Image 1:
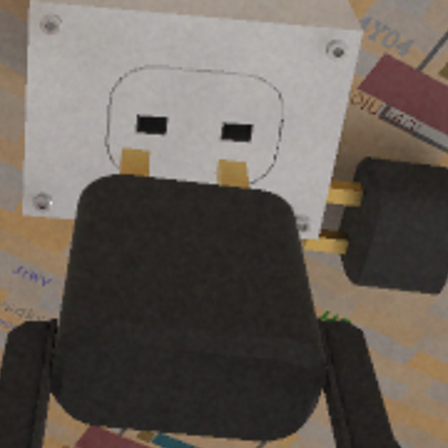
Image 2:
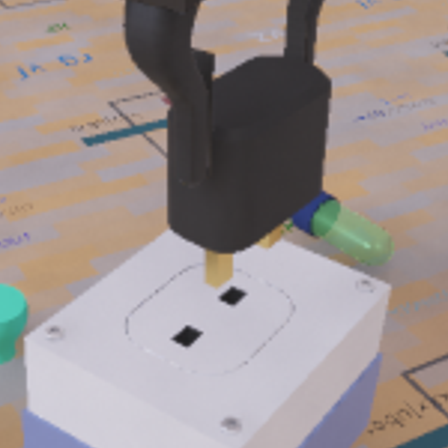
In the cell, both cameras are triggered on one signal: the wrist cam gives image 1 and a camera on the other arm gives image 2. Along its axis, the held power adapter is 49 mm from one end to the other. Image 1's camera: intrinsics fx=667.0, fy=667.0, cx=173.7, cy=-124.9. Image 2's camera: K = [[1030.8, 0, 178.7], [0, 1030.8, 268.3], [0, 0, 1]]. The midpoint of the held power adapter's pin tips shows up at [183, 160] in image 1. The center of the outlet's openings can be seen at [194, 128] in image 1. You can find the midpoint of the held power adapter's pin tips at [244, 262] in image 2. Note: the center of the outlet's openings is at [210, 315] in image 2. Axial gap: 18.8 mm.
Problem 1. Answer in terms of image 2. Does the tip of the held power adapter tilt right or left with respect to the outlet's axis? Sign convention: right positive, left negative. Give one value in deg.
+2

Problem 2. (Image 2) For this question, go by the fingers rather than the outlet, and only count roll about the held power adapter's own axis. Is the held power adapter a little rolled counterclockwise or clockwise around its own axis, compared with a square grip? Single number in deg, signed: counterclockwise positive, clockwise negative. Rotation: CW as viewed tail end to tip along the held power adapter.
-7

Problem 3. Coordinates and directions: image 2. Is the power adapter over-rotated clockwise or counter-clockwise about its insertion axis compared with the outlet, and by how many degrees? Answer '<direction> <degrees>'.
clockwise 3

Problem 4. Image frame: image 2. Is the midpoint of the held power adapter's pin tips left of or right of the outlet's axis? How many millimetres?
Right, 7.5 mm

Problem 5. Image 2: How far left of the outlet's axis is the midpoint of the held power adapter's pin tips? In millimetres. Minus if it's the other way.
-7.5

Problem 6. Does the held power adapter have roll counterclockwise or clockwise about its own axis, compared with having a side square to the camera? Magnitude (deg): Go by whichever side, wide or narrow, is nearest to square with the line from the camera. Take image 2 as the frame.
Clockwise, 34°

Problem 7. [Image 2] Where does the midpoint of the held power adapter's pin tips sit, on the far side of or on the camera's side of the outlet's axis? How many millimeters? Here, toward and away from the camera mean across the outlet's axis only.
Camera's side, 0.1 mm
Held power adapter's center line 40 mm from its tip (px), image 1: [187, 337]
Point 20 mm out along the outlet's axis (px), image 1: [196, 188]
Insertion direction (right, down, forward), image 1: [0.01, -0.32, 0.95]
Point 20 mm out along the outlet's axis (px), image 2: [215, 255]
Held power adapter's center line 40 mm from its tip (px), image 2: [250, 124]
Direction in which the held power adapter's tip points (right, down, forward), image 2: [0.00, 0.81, 0.59]
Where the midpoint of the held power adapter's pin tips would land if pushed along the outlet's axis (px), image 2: [238, 318]
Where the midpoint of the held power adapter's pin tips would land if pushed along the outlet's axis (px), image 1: [182, 106]
